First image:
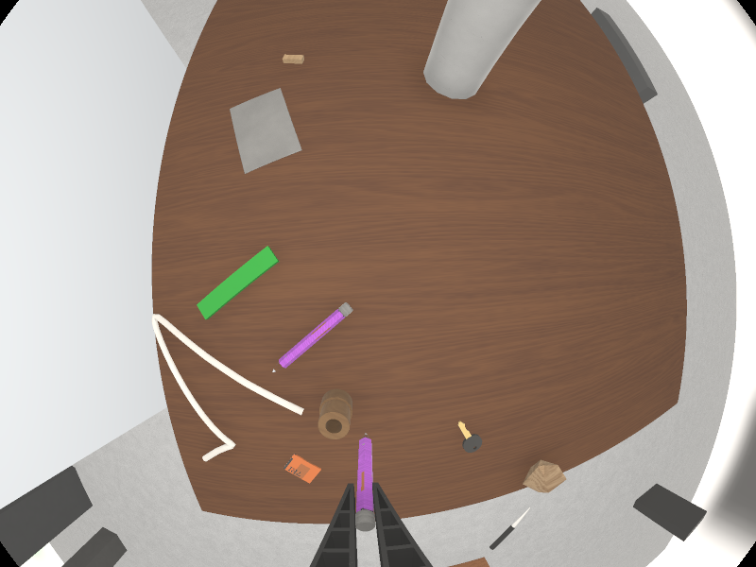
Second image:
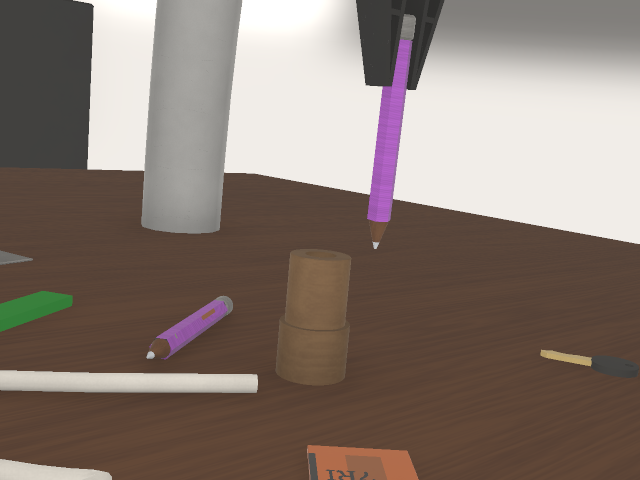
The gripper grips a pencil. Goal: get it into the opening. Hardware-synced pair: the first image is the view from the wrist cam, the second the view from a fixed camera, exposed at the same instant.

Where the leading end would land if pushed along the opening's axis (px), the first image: (365, 432)
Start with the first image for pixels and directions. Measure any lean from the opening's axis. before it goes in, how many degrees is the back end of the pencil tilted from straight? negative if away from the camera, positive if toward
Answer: -5°
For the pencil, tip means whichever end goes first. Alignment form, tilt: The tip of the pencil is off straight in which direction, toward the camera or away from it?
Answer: The tip is off straight by 5° toward the camera.
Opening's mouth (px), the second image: (320, 254)
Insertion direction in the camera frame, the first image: [-0.08, 0.04, 1.00]
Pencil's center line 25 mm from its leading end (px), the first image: (365, 452)
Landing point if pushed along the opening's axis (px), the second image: (374, 254)
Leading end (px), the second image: (375, 248)
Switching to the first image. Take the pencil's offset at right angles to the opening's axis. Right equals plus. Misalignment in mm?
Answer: 24.6 mm
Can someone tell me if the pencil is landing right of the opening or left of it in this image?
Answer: It's landing right of it.
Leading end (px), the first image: (365, 433)
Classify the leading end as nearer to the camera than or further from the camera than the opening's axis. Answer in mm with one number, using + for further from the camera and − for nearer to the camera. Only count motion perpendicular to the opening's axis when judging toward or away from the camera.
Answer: 4.2
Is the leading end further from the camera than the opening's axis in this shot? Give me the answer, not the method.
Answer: Yes
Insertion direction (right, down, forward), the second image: [-0.09, 0.98, 0.15]
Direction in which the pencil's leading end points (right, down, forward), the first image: [-0.03, -0.04, 1.00]
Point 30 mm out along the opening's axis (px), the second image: (327, 180)
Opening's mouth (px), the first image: (333, 426)
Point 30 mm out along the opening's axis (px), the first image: (331, 445)
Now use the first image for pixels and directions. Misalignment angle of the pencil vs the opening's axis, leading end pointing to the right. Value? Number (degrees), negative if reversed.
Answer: 3
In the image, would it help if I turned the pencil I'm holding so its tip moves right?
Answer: No
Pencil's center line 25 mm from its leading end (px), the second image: (382, 190)
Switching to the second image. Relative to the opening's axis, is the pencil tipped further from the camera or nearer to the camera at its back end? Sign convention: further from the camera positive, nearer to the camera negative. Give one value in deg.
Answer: -5
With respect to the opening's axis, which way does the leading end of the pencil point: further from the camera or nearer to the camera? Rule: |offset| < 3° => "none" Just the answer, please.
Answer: Further
